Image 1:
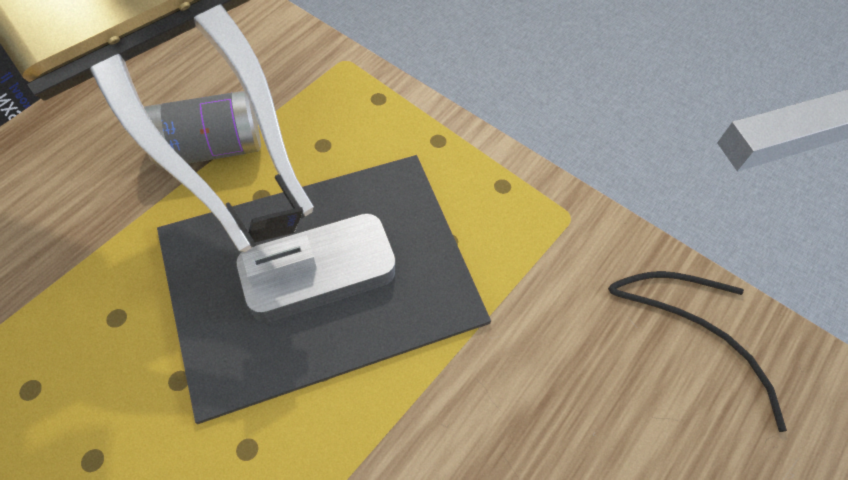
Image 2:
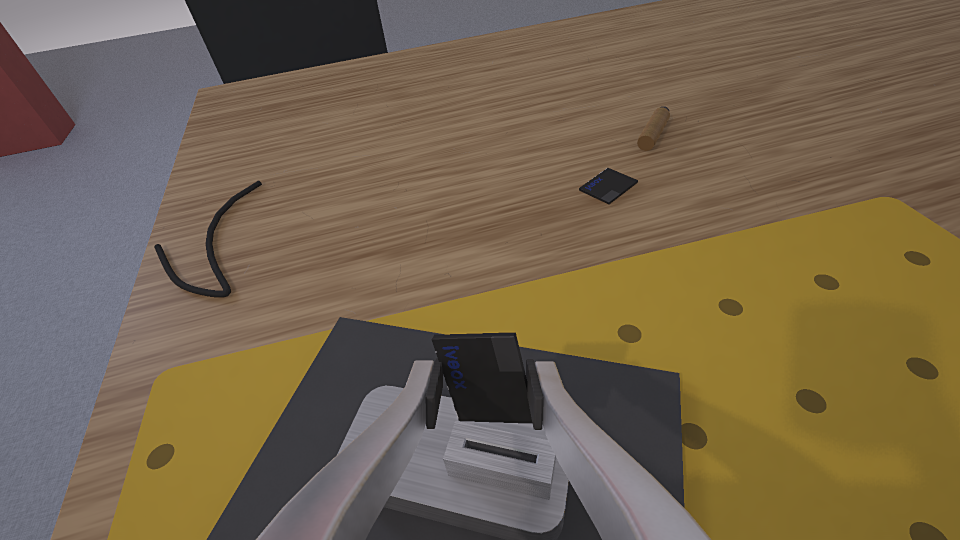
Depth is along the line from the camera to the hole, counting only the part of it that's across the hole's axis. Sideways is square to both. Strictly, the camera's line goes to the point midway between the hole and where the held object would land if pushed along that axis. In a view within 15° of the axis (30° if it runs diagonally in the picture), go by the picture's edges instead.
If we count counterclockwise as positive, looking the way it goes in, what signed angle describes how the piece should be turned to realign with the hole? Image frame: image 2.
-3°
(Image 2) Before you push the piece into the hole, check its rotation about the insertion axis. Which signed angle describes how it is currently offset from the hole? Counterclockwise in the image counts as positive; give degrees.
+3°
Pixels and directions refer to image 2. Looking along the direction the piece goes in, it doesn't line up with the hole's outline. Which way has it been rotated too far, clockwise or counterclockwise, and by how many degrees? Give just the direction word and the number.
counterclockwise 3
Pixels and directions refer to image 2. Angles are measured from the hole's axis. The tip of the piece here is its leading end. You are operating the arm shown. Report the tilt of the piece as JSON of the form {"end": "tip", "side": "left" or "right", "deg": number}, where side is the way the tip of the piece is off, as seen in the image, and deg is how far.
{"end": "tip", "side": "right", "deg": 7}
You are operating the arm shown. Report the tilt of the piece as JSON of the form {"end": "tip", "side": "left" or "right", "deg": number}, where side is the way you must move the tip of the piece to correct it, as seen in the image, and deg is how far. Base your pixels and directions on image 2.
{"end": "tip", "side": "left", "deg": 7}
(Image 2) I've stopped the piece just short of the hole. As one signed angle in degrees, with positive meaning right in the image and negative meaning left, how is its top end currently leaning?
-7°
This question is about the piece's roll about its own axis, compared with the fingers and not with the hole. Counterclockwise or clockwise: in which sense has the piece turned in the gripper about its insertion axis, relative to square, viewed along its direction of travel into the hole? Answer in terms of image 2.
Clockwise
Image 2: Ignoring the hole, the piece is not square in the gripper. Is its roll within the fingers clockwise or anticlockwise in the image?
Clockwise
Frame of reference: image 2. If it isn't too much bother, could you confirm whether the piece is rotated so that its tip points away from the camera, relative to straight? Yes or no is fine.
No
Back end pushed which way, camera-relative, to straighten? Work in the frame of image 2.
Toward the camera.
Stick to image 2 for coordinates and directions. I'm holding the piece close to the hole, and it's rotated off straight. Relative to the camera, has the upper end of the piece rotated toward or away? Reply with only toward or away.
away
